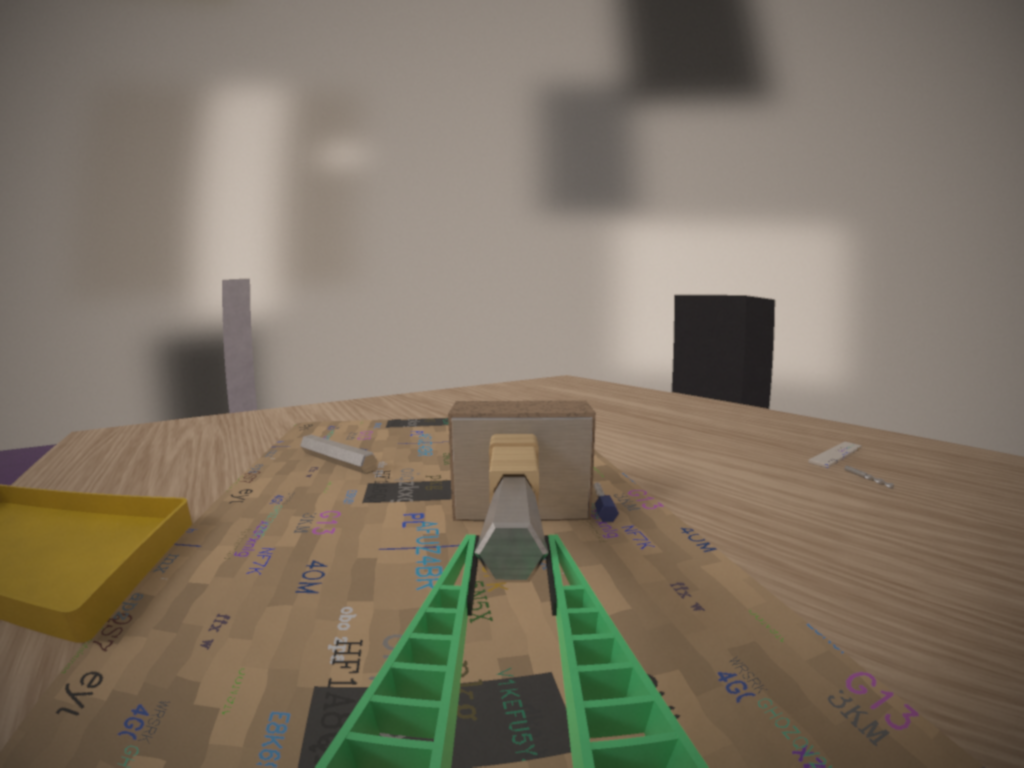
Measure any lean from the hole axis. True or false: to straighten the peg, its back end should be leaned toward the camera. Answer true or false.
false

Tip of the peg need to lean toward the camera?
Yes
